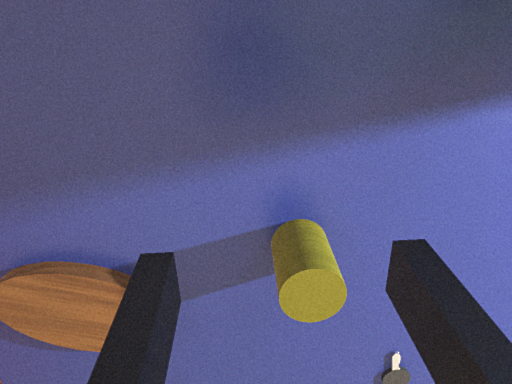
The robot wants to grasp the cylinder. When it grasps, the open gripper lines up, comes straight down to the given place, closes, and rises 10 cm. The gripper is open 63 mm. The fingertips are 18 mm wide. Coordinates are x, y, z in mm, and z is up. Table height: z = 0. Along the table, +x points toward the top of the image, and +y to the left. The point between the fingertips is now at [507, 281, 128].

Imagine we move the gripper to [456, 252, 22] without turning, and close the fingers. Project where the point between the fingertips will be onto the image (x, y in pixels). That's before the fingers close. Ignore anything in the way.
[307, 230]

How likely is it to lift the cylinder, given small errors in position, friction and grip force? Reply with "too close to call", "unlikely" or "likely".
unlikely
